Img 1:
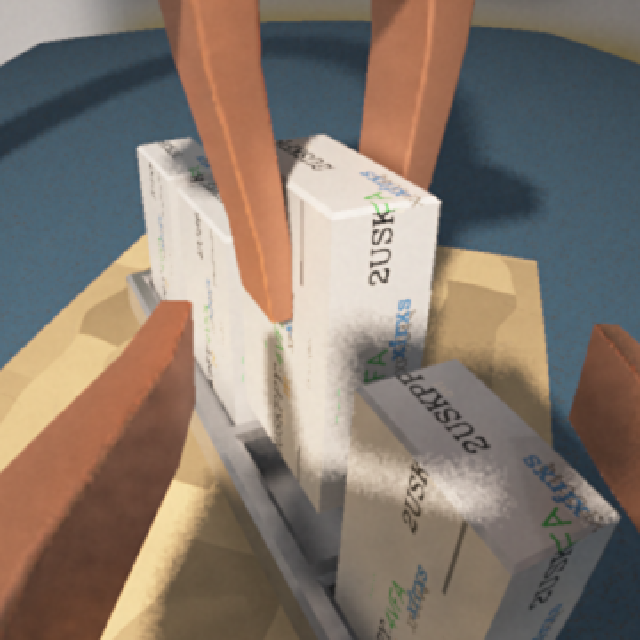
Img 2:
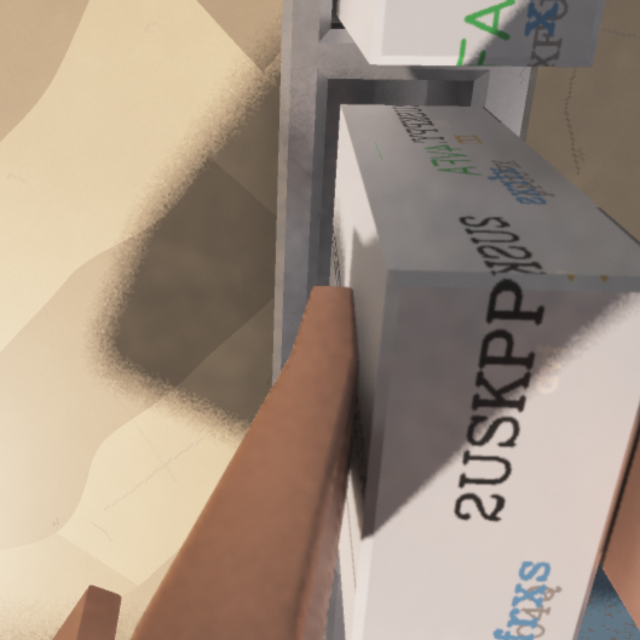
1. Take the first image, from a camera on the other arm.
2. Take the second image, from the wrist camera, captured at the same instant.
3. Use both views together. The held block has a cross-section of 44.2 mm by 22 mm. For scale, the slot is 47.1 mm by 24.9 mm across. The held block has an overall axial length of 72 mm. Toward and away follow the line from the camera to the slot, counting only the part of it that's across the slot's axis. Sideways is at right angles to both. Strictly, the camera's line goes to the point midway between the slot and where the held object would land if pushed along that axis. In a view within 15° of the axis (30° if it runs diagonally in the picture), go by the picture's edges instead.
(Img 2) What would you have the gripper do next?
It's lined up and straight, so push it straight in.
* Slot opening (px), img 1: (317, 478)
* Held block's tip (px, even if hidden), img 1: (319, 443)
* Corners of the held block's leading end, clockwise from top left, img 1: (251, 405), (318, 386), (395, 485), (320, 512)
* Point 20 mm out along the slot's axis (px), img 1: (320, 421)
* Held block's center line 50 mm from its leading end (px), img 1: (326, 265)
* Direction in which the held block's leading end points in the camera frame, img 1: [0.05, 0.81, 0.59]
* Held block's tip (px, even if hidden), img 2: (397, 240)
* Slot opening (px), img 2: (389, 216)
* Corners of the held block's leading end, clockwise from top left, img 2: (346, 109), (475, 111), (441, 353), (330, 350)
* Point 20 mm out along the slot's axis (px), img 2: (402, 254)
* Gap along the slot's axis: 13 mm
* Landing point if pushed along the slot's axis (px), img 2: (389, 217)
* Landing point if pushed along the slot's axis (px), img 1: (317, 479)
